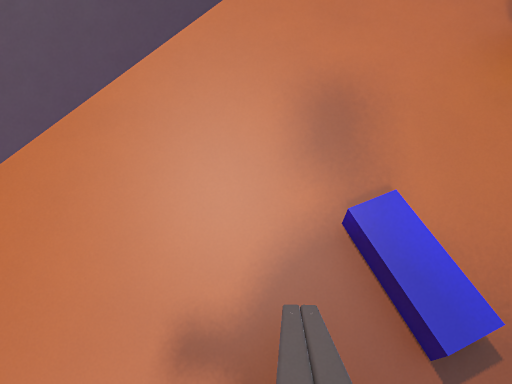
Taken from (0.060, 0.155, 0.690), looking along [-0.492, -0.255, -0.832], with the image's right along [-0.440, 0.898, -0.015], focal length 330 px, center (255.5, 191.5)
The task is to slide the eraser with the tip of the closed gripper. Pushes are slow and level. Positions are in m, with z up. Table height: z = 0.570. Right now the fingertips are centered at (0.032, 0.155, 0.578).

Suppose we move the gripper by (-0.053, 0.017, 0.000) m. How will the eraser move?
It slides, and turns clockwise by about 35° (seen from above).
